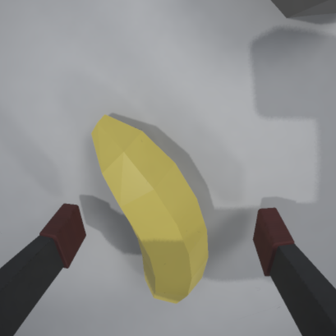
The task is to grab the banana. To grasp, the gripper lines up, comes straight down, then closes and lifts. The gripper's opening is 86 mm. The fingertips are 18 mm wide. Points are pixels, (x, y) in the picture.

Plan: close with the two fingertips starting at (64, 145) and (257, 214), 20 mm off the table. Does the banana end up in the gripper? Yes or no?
No
